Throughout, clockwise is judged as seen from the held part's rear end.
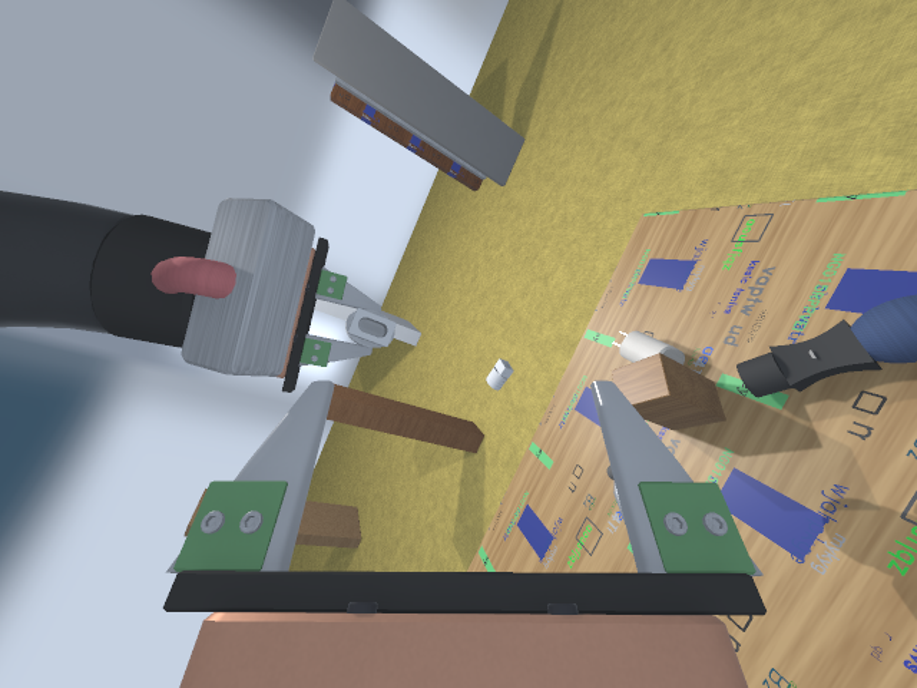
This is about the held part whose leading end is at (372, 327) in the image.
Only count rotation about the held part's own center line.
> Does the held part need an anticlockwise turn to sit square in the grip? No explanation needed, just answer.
No

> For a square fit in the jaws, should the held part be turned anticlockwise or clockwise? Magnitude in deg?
8° clockwise
